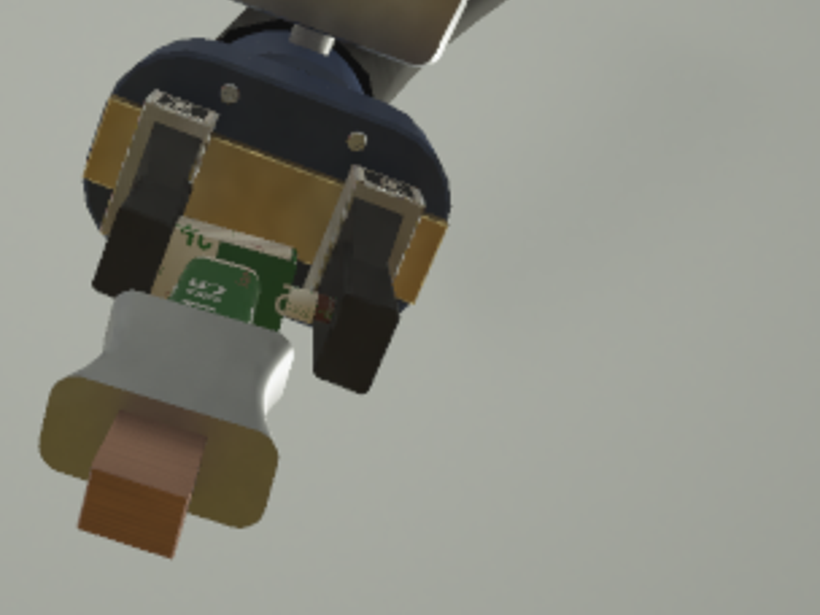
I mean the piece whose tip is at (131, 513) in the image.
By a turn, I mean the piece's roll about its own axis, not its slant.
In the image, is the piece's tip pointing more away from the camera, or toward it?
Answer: toward

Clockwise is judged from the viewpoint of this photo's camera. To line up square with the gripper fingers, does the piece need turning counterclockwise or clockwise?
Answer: clockwise

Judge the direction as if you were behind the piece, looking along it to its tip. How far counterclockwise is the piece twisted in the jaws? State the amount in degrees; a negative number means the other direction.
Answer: -6.2

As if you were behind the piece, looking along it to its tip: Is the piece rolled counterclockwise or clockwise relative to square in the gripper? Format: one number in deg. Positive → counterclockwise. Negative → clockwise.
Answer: -6.2
